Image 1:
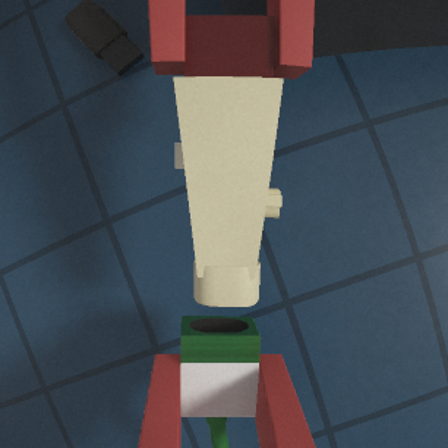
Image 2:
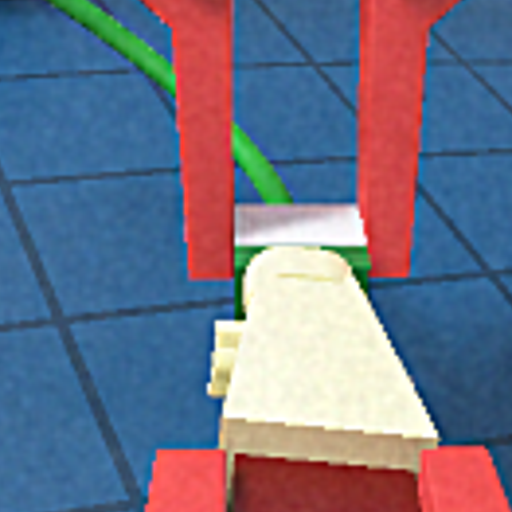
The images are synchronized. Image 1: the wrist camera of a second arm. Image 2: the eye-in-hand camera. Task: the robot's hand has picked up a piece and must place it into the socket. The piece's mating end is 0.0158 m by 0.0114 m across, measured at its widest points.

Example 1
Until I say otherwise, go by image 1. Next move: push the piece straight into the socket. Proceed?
Not yet. Roll the piece 6.9 deg counterclockwise, as seen from its tail end. Move the piece 1.7 mm left and 10.2 mm away from the camera. Then slide it straight in.
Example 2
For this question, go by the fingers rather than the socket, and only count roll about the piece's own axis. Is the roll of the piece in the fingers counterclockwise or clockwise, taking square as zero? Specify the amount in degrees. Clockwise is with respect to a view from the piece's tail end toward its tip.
Clockwise, 6.9 deg
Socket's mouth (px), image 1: (219, 325)
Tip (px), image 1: (226, 300)
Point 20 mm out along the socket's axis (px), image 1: (220, 252)
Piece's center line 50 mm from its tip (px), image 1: (229, 90)
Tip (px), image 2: (299, 281)
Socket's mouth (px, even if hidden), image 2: (301, 313)
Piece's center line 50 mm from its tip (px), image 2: (319, 482)
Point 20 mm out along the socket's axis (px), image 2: (307, 379)
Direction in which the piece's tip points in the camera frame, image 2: [0.01, -0.53, 0.85]
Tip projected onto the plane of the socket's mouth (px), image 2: (296, 252)
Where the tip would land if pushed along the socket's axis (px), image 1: (225, 339)
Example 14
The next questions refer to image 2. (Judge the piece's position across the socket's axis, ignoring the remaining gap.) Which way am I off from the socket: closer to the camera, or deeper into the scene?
Closer to the camera.
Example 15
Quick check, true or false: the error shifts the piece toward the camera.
True
